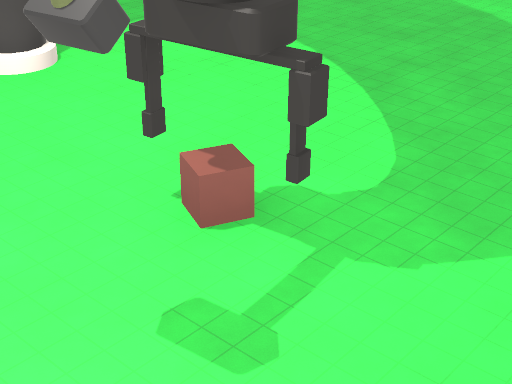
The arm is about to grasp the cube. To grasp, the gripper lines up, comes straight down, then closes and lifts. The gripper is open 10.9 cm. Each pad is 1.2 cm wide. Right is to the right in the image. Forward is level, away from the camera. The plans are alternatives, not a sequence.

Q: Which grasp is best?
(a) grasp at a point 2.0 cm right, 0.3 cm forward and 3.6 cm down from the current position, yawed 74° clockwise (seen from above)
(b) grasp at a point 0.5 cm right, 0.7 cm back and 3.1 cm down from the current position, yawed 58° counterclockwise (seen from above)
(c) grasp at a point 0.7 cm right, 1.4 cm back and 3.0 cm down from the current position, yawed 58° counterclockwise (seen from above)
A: (b)

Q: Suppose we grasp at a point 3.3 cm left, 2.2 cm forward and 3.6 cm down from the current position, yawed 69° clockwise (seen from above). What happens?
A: It slips out as the fingers close.

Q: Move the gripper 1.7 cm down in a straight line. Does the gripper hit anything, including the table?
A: No.

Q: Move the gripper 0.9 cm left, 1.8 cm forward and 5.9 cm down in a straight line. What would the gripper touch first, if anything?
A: The table

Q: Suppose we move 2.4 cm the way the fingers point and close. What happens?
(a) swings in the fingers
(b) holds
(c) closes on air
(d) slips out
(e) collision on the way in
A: b

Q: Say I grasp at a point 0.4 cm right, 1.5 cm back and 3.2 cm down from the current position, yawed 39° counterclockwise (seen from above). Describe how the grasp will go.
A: It slips out as the fingers close.

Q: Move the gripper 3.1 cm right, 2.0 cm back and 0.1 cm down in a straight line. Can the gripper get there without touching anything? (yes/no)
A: yes

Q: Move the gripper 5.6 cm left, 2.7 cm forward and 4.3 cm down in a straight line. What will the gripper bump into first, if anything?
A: The cube

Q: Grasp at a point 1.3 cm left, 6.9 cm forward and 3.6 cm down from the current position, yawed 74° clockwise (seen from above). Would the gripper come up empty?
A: Yes

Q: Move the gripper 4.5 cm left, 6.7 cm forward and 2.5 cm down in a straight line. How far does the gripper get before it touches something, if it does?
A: About 4.3 cm

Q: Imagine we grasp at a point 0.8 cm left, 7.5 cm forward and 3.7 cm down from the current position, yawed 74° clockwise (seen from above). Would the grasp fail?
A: Yes.

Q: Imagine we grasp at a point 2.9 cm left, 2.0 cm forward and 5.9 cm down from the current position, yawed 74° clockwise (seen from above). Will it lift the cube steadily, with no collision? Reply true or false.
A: false
